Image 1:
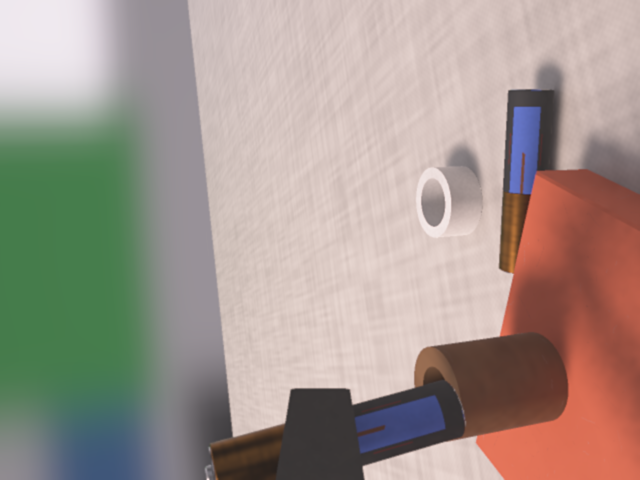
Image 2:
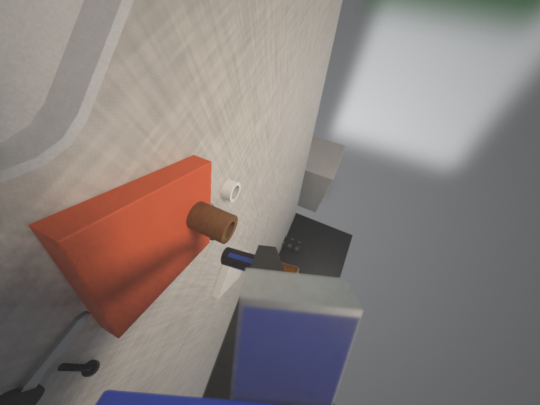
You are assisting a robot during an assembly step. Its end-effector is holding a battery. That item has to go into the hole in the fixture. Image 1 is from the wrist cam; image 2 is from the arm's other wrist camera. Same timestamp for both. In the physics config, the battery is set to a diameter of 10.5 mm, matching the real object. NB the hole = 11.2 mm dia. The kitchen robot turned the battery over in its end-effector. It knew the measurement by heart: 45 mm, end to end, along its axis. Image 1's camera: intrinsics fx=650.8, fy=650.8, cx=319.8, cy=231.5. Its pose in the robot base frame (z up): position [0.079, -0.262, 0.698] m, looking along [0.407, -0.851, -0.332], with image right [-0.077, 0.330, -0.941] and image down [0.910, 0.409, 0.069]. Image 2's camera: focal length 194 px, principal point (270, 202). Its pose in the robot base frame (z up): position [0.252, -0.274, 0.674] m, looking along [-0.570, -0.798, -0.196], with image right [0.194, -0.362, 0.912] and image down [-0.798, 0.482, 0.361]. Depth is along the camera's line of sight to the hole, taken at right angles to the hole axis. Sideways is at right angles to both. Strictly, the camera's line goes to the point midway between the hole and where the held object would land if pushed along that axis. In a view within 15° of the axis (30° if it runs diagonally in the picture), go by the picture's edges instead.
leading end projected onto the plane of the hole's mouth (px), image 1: (476, 403)
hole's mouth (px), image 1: (436, 393)
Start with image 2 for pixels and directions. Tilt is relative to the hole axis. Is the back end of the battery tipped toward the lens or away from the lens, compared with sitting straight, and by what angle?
Toward the lens, 6°
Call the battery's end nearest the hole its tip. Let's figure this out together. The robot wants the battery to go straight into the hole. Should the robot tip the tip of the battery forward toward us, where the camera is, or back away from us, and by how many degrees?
Forward toward us, 6 degrees.
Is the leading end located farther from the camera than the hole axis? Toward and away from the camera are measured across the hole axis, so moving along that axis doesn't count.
no
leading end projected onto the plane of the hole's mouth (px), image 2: (217, 252)
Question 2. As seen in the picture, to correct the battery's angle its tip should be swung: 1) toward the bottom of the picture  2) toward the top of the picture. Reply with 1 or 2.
2
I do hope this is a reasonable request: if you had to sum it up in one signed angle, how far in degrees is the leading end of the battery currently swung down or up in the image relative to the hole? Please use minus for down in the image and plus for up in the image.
-8°
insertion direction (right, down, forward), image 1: [0.94, -0.07, 0.33]
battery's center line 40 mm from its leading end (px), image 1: (237, 469)
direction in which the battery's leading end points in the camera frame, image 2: [-0.95, -0.20, 0.25]
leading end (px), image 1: (453, 407)
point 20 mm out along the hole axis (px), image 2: (258, 242)
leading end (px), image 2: (224, 255)
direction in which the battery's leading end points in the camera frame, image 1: [0.96, -0.20, 0.22]
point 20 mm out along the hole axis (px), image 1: (346, 408)
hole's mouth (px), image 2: (230, 229)
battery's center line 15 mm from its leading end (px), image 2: (247, 262)
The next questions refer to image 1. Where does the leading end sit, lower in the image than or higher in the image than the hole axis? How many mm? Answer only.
lower, 3.2 mm
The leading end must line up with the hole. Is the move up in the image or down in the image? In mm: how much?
up, 3.2 mm
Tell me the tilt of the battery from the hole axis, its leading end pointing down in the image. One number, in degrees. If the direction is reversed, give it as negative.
-5
